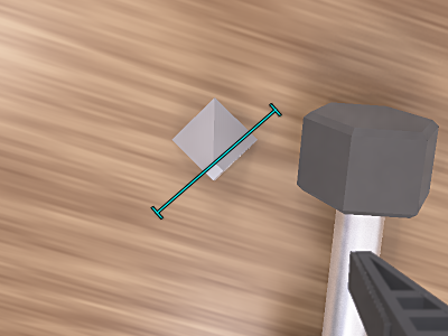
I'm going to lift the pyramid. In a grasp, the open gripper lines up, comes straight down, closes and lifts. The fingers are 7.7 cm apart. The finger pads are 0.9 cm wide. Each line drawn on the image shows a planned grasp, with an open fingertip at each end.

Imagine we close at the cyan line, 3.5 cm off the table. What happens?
It's held firmly, and lifts cleanly.
